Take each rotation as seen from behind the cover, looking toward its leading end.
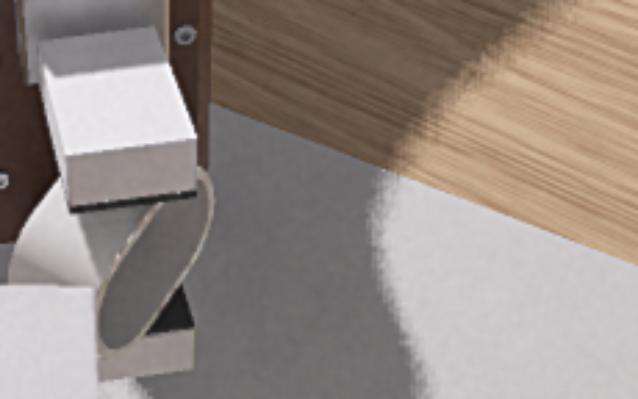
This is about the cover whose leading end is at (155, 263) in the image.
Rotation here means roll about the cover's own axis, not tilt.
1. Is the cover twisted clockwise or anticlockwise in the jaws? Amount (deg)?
Clockwise, 18.1°

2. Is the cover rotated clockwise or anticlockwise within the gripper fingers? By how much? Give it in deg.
Clockwise, 18.1°
